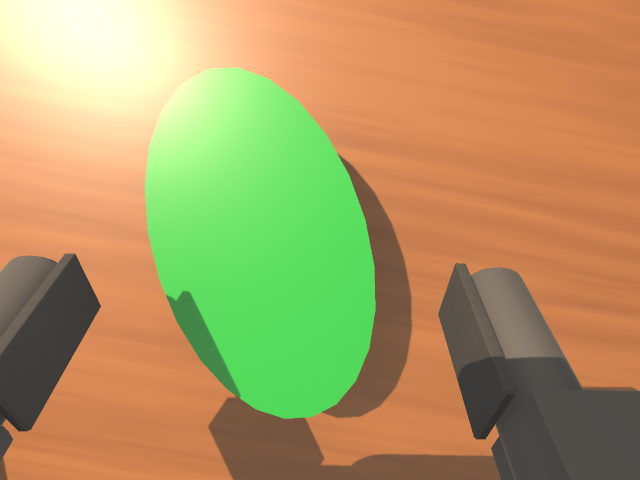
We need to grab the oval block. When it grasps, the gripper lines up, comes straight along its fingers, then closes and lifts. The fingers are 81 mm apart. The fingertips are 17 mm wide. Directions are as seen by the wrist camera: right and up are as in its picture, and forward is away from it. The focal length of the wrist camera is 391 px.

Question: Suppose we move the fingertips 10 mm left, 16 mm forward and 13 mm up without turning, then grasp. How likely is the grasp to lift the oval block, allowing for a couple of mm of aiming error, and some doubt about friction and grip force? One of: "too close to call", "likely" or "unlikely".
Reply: too close to call

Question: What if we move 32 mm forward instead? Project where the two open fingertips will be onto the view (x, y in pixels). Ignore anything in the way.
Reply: (150, 269) and (412, 276)

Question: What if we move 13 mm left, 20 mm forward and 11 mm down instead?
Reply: (83, 314) and (375, 320)
